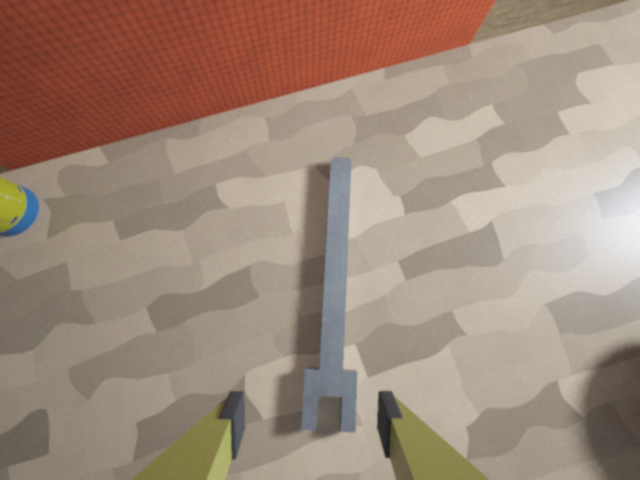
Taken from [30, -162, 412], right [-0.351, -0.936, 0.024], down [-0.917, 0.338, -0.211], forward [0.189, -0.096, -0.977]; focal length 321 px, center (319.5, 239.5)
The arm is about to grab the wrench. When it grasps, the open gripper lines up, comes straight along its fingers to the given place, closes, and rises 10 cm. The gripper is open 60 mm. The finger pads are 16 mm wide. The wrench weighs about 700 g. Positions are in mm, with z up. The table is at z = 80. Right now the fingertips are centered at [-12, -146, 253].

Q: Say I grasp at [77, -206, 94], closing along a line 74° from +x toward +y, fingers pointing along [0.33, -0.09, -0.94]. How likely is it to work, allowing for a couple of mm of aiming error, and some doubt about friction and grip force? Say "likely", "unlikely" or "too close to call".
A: unlikely
